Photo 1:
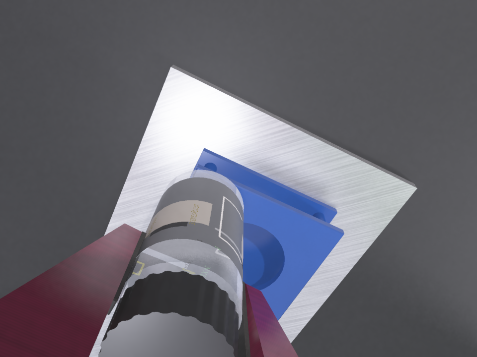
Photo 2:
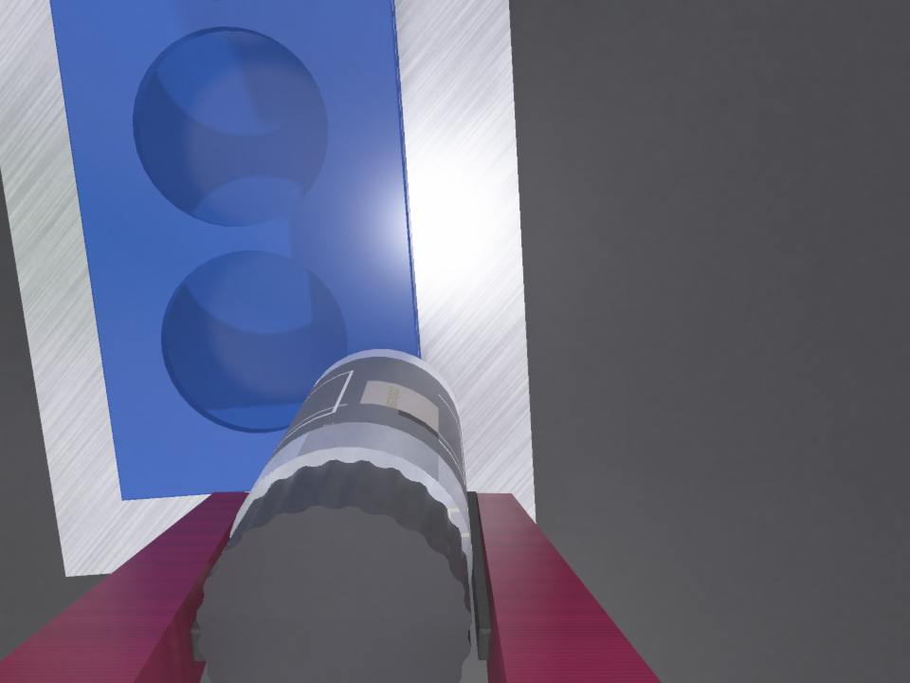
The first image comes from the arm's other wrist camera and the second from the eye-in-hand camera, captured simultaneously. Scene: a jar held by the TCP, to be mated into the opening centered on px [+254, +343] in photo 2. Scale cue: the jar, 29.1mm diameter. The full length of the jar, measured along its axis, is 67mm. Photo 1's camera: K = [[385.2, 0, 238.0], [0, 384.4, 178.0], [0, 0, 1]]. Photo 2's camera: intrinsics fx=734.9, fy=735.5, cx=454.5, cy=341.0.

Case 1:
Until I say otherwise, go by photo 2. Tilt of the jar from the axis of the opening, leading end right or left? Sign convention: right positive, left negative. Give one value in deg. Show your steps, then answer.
Leading end at x=383, y=421
50 mm back along its center line: x=353, y=550
If it were straight, that would be at x=356, y=529
The difference has a component of 3.1 px left
At about 8.19 px/mm, that's 3.1 / 8.19 = 0.4 mm
Its rear end leans asin(0.4 / 50) = 0° that way
=> 0
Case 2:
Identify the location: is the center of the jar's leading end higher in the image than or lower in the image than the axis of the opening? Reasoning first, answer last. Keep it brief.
Leading end at x=383, y=421, opening at x=254, y=343
Gap along the axis ≈ 0.9 mm
Pushed straight in, it lands at x=383, y=420
Its miss has a component of 77.6 px down in the image
Scale that way ≈ 5.2 px/mm
Offset = 77.6 / 5.2 = 14.9 mm
=> lower
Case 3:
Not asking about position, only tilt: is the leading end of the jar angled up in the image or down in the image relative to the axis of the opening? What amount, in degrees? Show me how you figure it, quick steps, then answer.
Leading end at x=383, y=421
50 mm back along its center line: x=353, y=550
If it were straight, that would be at x=356, y=529
The difference has a component of 21.7 px down in the image
At about 7.72 px/mm, that's 21.7 / 7.72 = 2.8 mm
Its rear end leans asin(2.8 / 50) = 3° that way, so its leading end points up in the image
=> up, 3°
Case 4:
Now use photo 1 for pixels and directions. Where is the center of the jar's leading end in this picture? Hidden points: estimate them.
x=202, y=205
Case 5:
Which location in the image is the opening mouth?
x=239, y=259
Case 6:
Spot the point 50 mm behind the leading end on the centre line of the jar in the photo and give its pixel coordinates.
x=181, y=304
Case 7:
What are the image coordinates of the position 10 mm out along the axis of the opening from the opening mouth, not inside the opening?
x=238, y=277
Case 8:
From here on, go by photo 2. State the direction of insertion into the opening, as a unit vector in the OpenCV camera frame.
[-0.03, -0.16, 0.99]
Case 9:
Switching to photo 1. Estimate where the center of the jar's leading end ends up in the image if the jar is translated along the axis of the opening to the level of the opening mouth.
x=203, y=203
